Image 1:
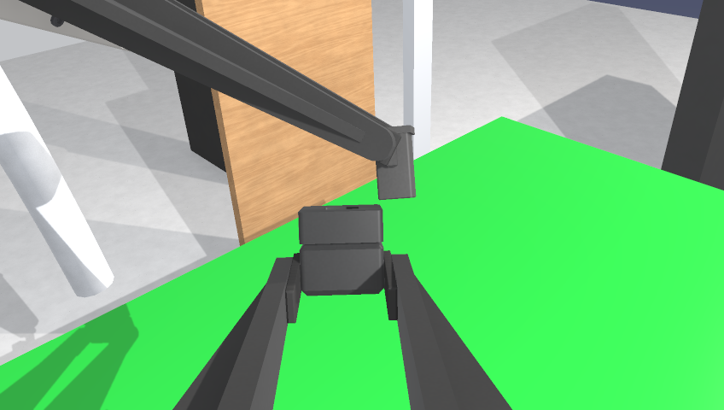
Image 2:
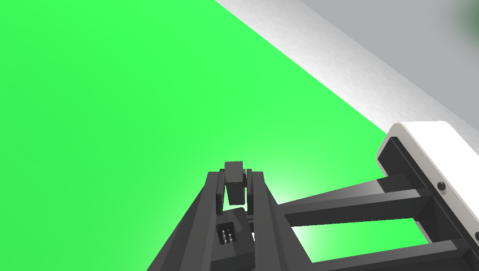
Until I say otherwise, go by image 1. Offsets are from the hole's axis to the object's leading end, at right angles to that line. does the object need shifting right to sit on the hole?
no

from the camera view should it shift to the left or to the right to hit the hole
to the left

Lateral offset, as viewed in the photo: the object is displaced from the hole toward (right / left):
Right

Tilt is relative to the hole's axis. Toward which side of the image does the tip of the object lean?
Right

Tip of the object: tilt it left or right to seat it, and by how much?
Left by 2.7°

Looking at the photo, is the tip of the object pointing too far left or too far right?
It's pointing too far right.

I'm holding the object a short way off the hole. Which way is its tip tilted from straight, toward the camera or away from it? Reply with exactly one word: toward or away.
toward

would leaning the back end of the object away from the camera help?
no

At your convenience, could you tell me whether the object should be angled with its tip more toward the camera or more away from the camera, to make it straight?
Away

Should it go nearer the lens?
No
